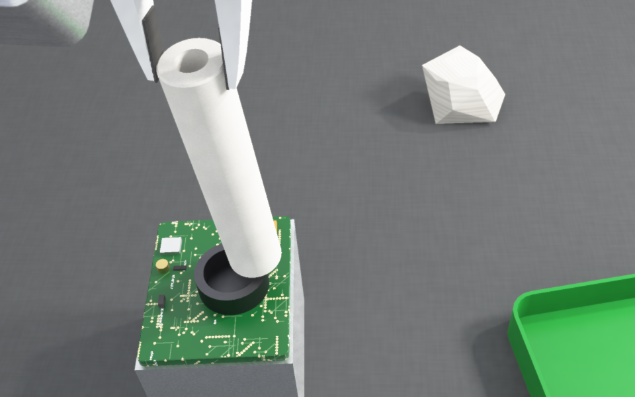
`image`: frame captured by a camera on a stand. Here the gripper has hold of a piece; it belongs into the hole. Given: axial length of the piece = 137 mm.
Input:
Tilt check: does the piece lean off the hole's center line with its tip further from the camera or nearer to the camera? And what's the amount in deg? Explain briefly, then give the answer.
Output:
Tip at (255, 255)
50 mm back along its center line: (236, 197)
If it were straight, that would be at (242, 191)
The difference has a component of 4.3 px nearer to the camera
At about 1.51 px/mm, that's 4.3 / 1.51 = 2.8 mm
Its tail end leans asin(2.8 / 50) = 3° that way, so its tip points further from the camera
So: 3° further
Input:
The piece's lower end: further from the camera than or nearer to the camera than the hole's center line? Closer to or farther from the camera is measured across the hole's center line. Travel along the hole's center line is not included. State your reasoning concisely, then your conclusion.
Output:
Tip at (255, 255), hole at (230, 270)
Gap along the axis ≈ 4.4 mm
Pushed straight in, it lands at (256, 260)
Its miss has a component of 4.0 px further from the camera
Scale that way ≈ 1.48 px/mm
Offset = 4.0 / 1.48 = 2.7 mm
So: further
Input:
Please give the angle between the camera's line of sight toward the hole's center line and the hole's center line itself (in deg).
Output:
38
